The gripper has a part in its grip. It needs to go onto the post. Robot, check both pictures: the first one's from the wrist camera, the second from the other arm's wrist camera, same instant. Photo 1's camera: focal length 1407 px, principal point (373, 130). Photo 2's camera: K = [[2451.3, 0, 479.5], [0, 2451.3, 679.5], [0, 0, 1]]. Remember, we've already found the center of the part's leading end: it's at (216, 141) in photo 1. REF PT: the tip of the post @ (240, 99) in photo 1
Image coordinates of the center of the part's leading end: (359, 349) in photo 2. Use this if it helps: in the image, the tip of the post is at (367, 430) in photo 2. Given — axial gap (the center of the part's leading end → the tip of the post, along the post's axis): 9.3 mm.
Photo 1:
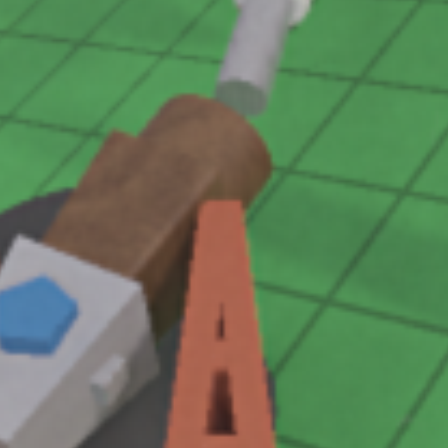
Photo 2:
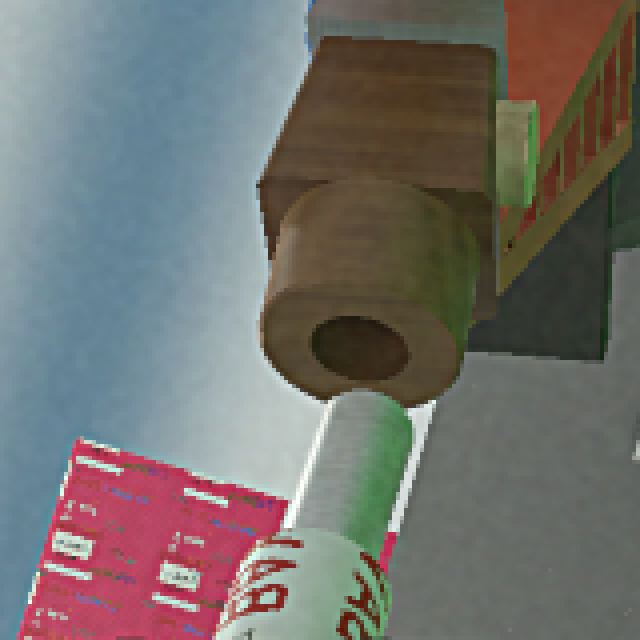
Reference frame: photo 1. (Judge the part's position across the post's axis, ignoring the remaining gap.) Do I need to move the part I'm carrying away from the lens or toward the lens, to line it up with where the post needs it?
I need to move it away from the lens.

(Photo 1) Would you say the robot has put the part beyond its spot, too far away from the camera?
No

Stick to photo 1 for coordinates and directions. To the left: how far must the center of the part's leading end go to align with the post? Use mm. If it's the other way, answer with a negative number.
-1.2
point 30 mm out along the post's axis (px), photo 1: (179, 298)
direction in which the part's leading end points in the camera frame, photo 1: [0.44, -0.66, 0.61]
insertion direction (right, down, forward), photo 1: [0.15, -0.73, 0.67]
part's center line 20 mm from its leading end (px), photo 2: (400, 148)
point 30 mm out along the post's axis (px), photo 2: (437, 214)
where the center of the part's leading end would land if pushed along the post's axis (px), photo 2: (334, 421)
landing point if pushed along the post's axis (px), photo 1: (234, 85)

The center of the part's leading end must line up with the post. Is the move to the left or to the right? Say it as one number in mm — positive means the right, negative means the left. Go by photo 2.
2.3

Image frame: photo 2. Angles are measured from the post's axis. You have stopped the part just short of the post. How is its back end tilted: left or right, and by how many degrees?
Left, 6°

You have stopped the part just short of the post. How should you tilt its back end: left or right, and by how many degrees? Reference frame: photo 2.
Right, 6°
